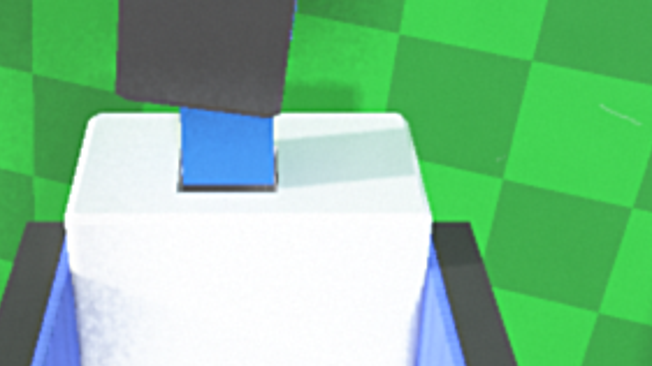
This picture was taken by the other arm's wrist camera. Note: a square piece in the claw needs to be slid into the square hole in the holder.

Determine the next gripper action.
It's lined up and straight, so guide it straight in.
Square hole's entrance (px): (227, 169)
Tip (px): (228, 163)
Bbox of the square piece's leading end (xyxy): [183, 142, 273, 184]
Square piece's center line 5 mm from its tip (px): (228, 127)
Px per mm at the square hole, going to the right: 7.9
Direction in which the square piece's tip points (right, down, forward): [0.01, 0.83, 0.56]
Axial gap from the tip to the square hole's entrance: 0.8 mm
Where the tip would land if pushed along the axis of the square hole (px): (228, 168)
